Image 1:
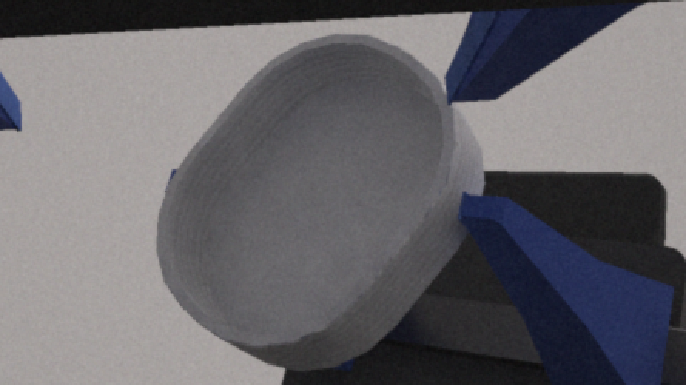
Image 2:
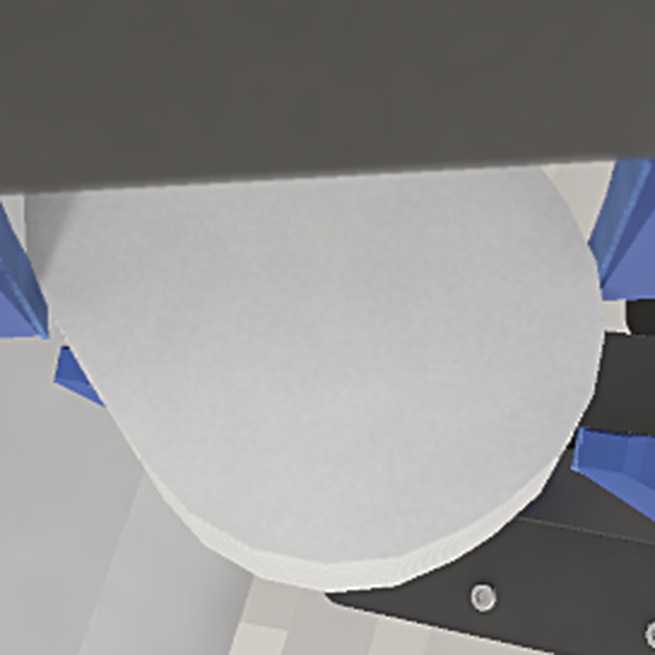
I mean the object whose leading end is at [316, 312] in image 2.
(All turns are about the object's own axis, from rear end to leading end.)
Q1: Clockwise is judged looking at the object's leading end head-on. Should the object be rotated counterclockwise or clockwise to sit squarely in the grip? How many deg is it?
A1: Counterclockwise, 29°

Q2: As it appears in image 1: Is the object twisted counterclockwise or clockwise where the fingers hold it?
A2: Clockwise
